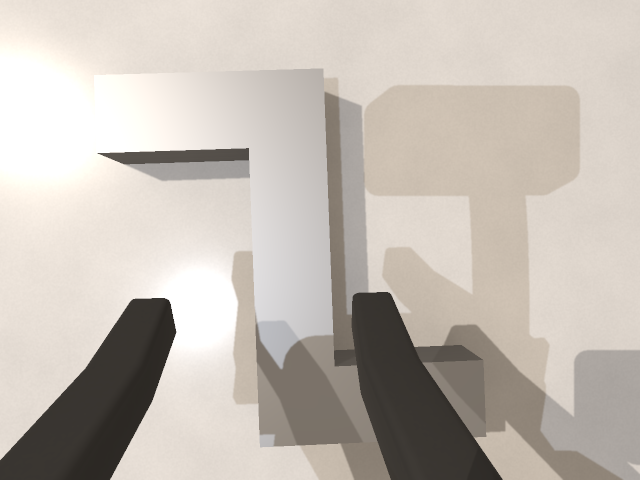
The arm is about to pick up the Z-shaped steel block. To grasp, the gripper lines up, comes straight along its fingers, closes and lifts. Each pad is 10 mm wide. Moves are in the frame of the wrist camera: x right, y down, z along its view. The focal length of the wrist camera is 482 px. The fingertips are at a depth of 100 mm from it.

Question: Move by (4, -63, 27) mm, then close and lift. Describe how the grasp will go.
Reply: The fingers miss it, and close on air.

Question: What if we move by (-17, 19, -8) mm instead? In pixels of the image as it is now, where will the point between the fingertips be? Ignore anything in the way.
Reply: (171, 419)

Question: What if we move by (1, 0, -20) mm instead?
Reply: (255, 334)

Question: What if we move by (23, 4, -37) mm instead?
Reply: (406, 387)
